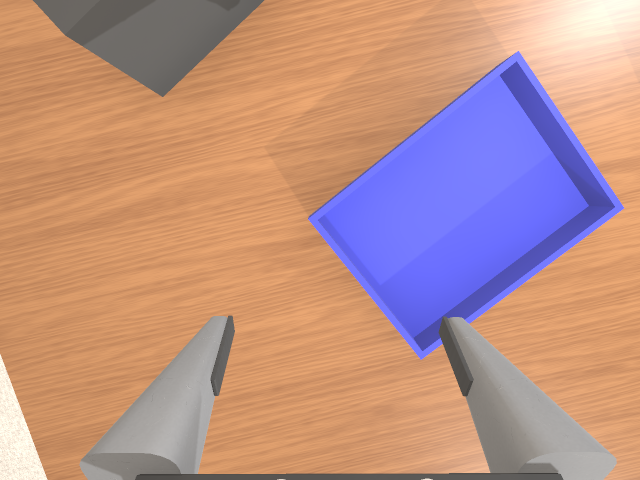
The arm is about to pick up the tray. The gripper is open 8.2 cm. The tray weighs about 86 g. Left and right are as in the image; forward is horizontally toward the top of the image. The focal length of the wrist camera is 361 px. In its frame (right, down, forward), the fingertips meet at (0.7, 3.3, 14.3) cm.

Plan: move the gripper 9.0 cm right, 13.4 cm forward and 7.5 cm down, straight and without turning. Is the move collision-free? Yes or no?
Yes

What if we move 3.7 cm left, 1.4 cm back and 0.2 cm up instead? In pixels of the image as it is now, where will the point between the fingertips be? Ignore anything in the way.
(243, 361)

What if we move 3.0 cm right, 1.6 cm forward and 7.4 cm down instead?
(380, 253)
